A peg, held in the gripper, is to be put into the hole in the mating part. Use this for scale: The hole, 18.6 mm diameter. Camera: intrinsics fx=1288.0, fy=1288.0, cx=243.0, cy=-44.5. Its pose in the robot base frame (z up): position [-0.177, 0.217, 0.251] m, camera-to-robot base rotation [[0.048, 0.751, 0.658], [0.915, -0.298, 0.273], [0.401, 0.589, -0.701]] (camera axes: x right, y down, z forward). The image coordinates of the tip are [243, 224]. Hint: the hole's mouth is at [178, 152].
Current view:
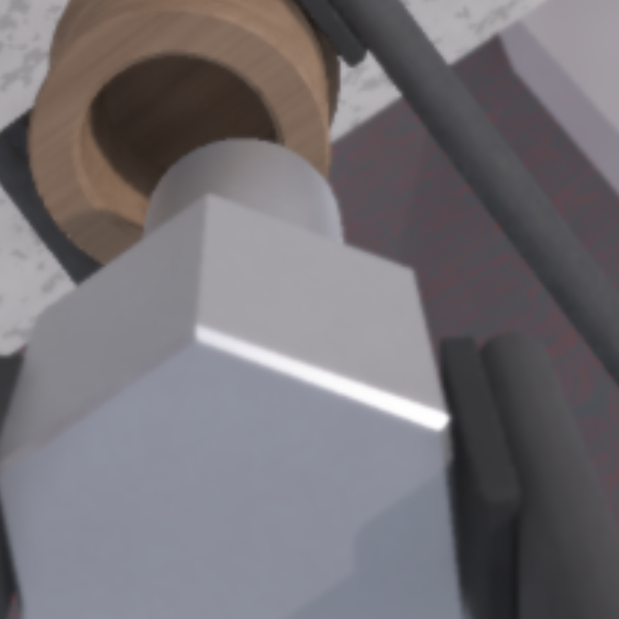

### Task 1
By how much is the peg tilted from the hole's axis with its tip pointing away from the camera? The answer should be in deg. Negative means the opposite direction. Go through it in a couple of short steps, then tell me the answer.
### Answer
If it were straight, the peg would be seen about 28° from end-on
It's seen about 27° from end-on
Its back end leans 28 - 27 = 1° nearer to the camera, so its tip points further from the camera
Answer: 1

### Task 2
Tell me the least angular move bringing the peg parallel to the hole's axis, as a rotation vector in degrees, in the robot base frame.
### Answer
[2, 1, 1]

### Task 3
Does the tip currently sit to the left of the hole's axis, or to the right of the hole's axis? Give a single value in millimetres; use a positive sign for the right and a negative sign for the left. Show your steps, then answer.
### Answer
Tip at [243, 224], hole at [178, 152]
Gap along the axis ≈ 5.8 mm
Pushed straight in, it lands at [245, 195]
Its miss has a component of 73.2 px to the right
Scale that way ≈ 10.7 px/mm
Offset = 73.2 / 10.7 = 6.8 mm
Answer: 6.8

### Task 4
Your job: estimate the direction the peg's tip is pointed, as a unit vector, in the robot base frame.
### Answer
[0.44, 0.35, -0.82]

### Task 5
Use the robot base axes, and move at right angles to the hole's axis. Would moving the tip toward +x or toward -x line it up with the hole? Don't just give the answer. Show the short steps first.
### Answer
Move to the right ≈ -6.8 mm, along [0.16, 0.86, 0.48]
Move further from the camera ≈ -3.4 mm, along [0.89, -0.34, 0.31]
x: -6.8 × 0.16 + -3.4 × 0.89 = -4.1 mm
Answer: -x

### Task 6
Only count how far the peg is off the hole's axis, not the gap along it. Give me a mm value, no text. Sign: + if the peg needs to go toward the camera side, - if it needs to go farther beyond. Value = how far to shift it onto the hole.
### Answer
3.4

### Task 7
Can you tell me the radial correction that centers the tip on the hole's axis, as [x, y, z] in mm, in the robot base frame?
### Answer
[-4.1, -4.7, -4.4]

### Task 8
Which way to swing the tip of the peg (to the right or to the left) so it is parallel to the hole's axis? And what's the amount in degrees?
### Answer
2° right

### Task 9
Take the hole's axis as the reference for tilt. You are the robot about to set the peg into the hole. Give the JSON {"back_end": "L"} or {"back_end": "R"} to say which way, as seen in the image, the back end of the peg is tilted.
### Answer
{"back_end": "R"}

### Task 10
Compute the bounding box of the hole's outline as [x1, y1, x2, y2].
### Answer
[78, 58, 277, 241]

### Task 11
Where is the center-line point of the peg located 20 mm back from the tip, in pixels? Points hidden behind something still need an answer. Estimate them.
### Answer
[239, 348]

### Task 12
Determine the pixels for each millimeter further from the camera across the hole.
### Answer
9.9

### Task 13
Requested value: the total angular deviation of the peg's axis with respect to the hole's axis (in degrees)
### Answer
2
